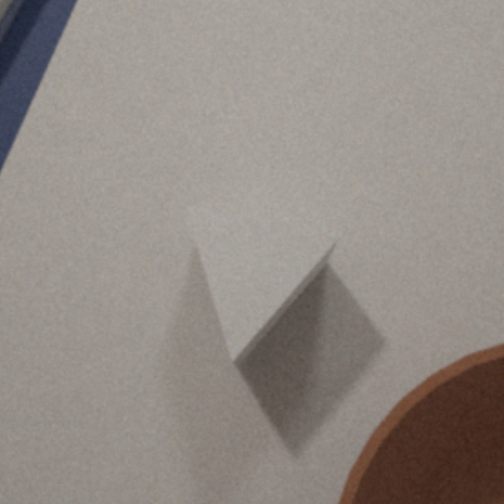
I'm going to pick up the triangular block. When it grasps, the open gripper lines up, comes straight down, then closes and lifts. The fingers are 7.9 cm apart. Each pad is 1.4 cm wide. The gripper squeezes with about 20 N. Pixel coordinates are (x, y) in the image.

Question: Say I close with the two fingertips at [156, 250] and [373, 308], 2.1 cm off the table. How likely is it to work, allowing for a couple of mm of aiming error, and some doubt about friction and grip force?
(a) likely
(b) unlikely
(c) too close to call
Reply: c
